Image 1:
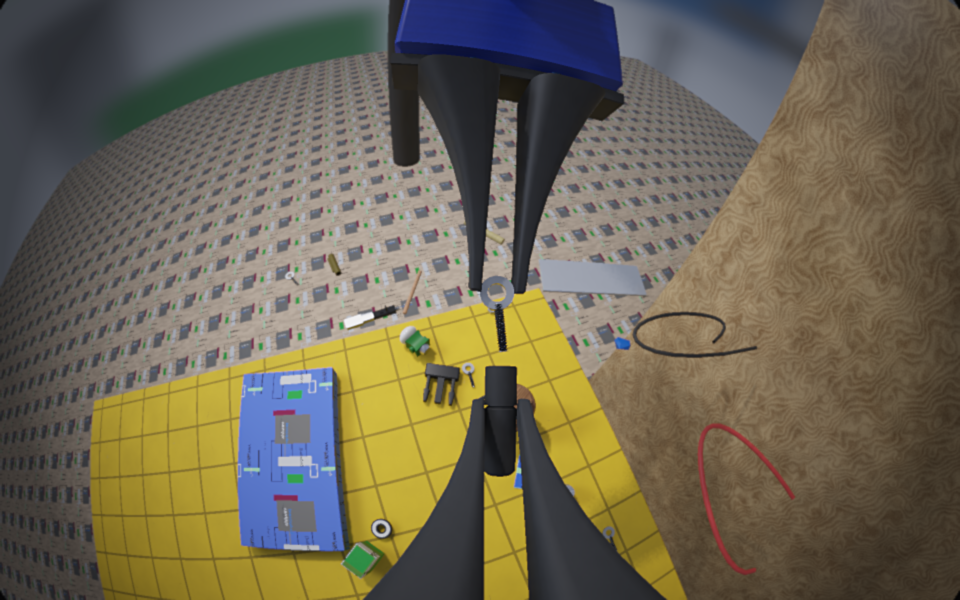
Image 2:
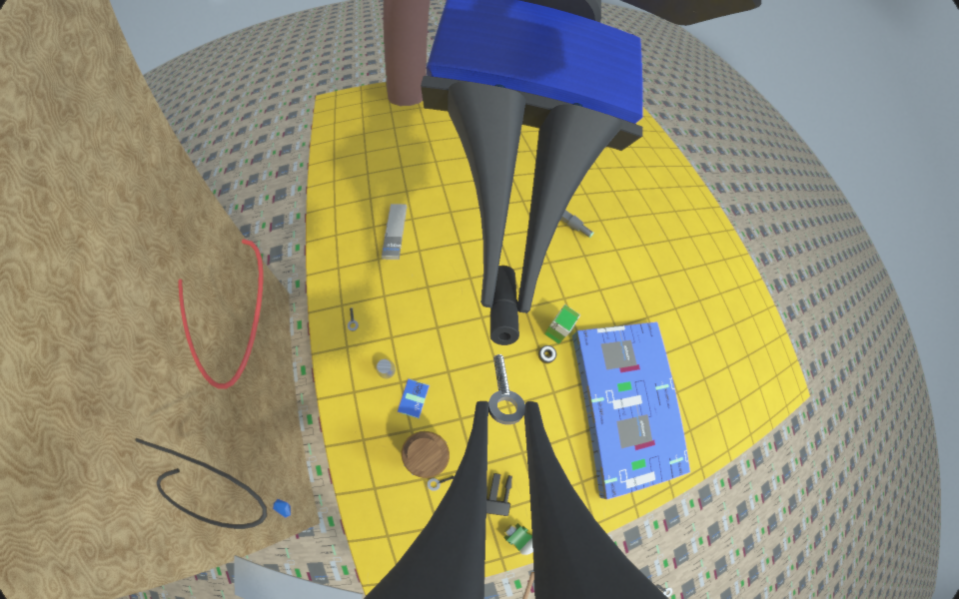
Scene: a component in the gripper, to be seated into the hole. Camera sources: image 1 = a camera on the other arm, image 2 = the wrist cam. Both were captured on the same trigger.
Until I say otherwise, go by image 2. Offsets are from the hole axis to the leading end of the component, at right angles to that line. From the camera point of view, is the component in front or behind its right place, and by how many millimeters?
Behind, 5.5 mm
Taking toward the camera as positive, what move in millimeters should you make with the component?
5.5 mm
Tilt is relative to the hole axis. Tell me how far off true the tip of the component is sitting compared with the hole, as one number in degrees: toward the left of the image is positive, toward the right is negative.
7°
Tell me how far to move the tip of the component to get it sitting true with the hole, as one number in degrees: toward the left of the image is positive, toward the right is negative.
-7°
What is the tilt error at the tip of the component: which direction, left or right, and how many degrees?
Left, 7°
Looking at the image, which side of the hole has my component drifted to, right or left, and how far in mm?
Left, 2.5 mm
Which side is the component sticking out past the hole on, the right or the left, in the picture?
left
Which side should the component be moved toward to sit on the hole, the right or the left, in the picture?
right
